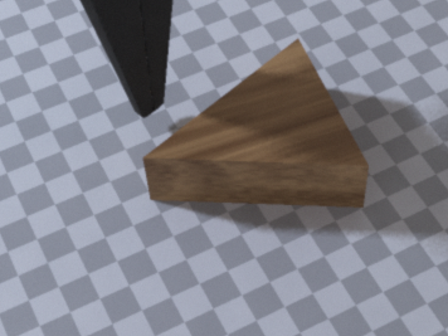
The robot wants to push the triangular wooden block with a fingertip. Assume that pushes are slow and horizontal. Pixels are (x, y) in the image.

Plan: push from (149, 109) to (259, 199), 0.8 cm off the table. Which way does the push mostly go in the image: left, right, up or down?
right

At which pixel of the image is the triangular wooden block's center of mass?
(270, 140)

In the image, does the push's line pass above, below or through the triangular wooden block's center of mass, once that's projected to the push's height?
Below it

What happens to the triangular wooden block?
It slides, and turns counterclockwise by about 45° (seen from above).
